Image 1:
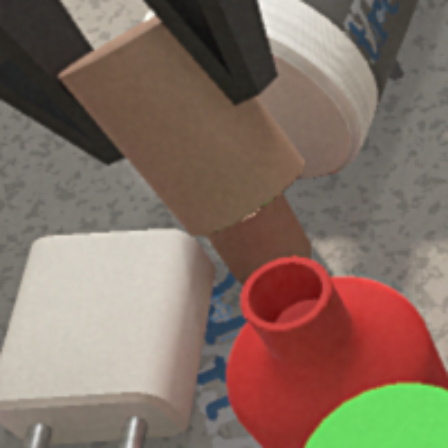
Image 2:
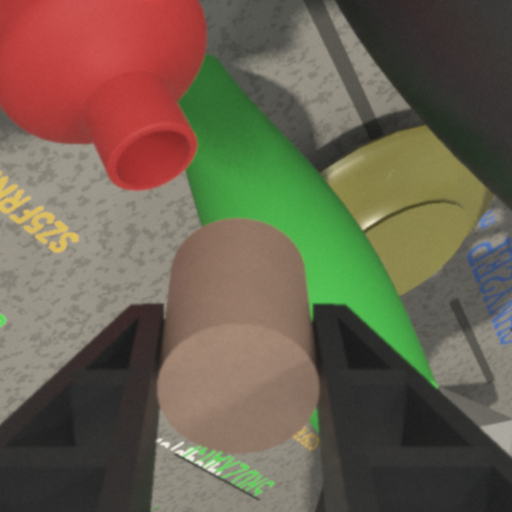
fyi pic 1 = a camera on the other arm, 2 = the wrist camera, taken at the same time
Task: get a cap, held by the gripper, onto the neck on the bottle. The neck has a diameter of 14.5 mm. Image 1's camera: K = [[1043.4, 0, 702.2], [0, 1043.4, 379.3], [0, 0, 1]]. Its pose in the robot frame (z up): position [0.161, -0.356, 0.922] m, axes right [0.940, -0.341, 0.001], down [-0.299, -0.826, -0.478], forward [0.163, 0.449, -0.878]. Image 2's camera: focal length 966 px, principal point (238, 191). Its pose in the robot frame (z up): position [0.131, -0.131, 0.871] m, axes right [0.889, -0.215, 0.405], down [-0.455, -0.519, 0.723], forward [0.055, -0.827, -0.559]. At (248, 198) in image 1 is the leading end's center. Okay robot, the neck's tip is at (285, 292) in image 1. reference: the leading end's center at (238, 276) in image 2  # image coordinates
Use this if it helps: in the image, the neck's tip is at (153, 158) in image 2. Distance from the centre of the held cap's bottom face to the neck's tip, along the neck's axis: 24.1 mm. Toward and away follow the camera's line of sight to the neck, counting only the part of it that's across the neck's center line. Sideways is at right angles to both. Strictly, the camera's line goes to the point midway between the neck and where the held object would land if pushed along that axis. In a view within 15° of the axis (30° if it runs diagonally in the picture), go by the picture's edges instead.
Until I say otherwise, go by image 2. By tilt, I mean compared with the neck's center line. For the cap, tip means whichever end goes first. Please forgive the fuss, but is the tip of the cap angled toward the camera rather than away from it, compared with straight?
No
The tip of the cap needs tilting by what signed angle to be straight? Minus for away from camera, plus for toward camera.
+31.5°
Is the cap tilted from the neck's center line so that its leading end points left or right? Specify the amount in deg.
Right, 14.6°
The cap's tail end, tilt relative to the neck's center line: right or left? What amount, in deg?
Left, 14.6°
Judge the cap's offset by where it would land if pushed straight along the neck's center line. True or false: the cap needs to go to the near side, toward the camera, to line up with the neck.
True
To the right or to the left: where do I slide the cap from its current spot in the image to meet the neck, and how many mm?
To the left, 3.1 mm
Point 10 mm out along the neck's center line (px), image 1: (262, 256)
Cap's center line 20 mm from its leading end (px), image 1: (150, 72)
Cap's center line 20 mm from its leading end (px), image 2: (238, 365)
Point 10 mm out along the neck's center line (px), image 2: (178, 207)
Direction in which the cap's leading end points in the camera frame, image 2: [0.00, -0.45, 0.89]
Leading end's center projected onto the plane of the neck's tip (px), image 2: (173, 153)
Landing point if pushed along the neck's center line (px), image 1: (305, 292)
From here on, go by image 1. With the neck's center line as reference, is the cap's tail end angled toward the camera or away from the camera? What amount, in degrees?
Away, 33.9°
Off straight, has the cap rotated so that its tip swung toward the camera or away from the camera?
Toward the camera
